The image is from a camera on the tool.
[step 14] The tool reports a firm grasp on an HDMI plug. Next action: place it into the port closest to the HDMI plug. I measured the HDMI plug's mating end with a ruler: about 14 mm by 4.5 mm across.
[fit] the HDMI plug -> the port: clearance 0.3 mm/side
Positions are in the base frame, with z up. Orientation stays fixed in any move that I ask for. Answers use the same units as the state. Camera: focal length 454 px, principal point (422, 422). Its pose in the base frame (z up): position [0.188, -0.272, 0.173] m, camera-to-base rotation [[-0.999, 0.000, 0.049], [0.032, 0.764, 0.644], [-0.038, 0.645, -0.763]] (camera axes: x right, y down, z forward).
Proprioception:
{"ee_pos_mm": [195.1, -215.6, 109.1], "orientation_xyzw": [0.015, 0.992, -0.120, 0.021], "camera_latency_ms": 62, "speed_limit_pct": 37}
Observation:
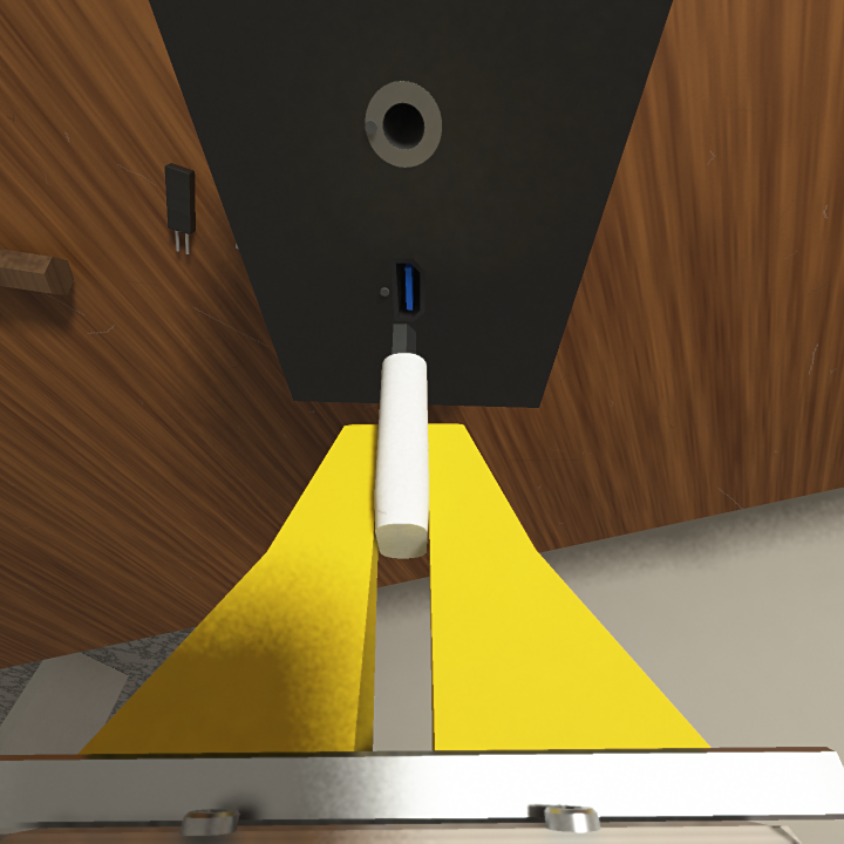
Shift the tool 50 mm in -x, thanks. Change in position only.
[-50.0, 0.0, 0.0]

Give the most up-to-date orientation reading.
[0.015, 0.992, -0.120, 0.021]

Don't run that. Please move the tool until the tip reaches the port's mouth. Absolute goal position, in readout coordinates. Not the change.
[194.7, -223.2, 98.0]
